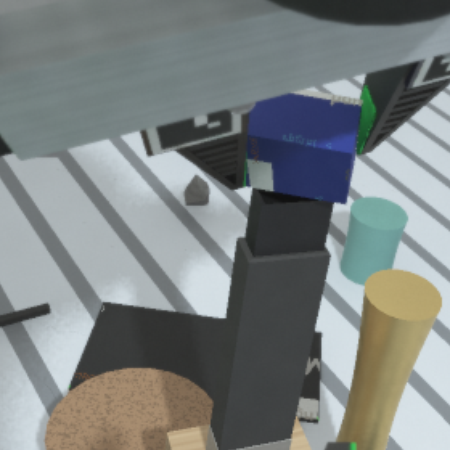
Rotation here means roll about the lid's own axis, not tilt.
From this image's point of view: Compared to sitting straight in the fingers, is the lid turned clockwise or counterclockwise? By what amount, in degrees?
30° clockwise
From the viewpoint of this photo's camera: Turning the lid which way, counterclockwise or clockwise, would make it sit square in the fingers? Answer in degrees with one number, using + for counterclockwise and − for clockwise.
30
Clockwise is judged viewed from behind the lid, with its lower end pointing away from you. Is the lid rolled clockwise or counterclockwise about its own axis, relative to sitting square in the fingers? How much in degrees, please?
30° clockwise
